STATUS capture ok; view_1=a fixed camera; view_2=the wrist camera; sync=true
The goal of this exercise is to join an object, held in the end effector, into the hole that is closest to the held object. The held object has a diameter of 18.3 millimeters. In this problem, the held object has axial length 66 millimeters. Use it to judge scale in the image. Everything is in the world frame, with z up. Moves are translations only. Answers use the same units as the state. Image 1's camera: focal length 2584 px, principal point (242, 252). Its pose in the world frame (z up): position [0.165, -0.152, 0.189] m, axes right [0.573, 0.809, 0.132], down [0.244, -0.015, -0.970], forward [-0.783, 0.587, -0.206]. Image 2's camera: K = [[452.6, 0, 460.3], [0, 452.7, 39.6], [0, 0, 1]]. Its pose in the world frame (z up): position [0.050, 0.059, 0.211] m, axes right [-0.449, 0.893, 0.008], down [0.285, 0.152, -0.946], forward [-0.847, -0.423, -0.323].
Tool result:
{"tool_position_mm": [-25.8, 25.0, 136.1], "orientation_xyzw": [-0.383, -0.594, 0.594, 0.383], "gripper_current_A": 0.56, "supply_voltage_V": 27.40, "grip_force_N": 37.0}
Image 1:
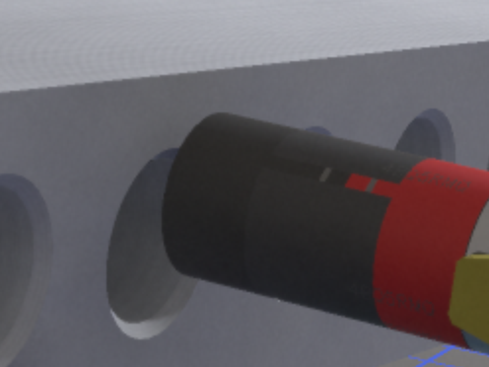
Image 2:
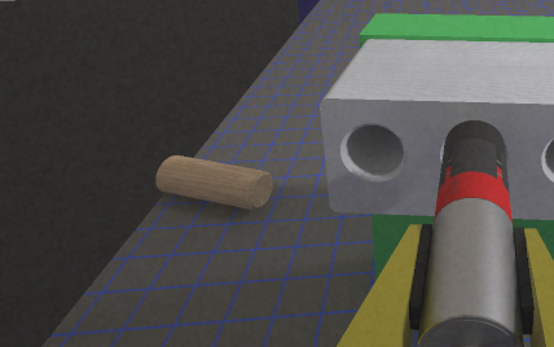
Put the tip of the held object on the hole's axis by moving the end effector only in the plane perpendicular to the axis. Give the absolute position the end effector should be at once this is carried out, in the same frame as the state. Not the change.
[-25.8, 24.9, 129.5]
